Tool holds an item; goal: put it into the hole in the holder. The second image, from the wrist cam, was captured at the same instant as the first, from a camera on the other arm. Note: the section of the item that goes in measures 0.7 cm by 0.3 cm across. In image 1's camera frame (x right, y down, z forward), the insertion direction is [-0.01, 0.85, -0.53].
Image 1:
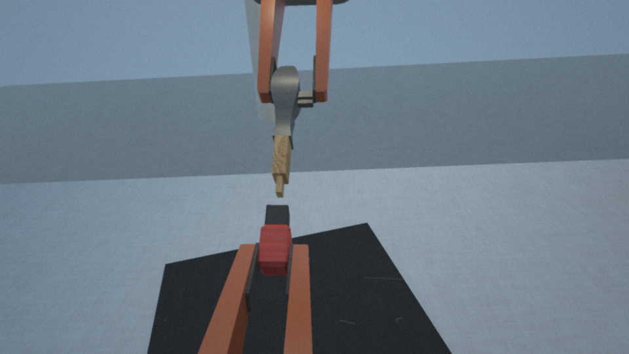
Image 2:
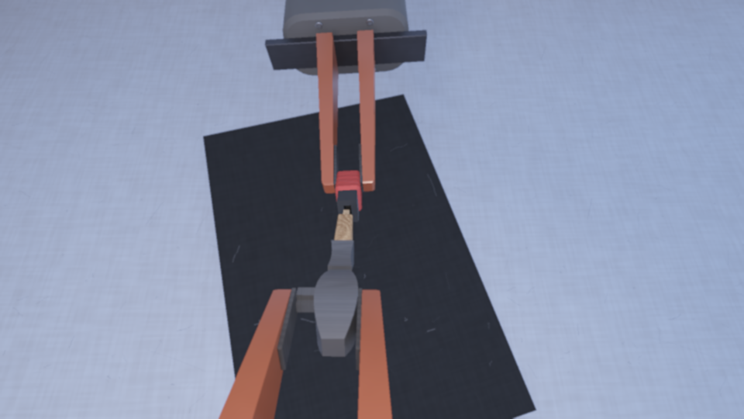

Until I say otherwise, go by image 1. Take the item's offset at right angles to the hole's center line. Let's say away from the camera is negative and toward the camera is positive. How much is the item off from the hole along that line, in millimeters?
+3 mm
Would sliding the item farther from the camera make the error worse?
No
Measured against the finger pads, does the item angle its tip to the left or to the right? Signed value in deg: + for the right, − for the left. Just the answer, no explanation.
0
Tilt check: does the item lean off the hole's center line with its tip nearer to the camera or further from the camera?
Further
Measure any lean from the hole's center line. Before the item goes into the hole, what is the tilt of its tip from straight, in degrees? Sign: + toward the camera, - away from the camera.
-5°
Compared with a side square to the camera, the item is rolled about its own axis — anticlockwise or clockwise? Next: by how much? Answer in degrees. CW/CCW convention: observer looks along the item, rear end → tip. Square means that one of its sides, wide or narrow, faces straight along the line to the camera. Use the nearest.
Can't tell exactly from this view: somewhere between 34° clockwise and 1° clockwise. A closer look or another angle would help.
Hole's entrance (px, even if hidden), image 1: (278, 211)
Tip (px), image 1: (279, 194)
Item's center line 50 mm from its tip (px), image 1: (285, 113)
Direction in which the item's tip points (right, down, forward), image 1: [-0.02, 0.89, -0.46]
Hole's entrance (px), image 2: (347, 211)
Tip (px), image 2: (346, 215)
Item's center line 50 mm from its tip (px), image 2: (339, 282)
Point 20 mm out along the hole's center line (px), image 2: (346, 236)
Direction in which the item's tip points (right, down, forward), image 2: [0.00, -0.53, 0.85]
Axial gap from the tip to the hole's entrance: 7 mm
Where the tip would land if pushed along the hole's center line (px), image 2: (347, 206)
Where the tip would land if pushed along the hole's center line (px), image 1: (278, 208)
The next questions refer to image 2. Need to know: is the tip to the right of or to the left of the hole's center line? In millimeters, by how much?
Left, 1 mm
